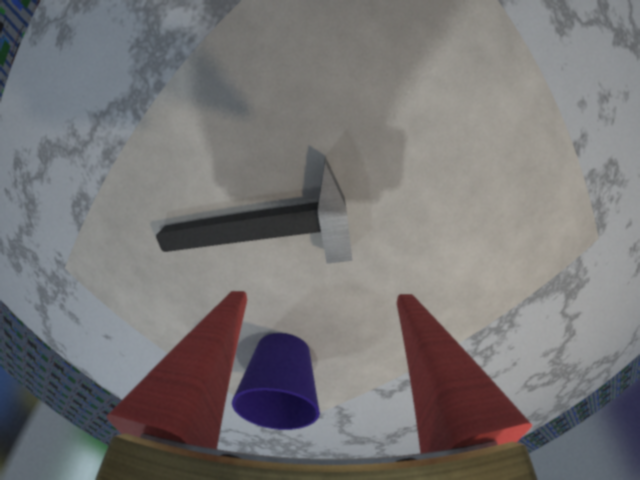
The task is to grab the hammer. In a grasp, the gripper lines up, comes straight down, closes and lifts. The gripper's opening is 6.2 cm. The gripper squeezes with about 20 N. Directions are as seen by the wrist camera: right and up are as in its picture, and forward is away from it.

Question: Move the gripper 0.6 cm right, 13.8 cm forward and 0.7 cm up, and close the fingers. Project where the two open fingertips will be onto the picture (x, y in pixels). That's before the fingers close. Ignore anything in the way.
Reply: (291, 259) and (363, 260)

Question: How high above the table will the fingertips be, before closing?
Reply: 1.2 cm

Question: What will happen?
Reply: A finger catches its edge, and pushes it aside.
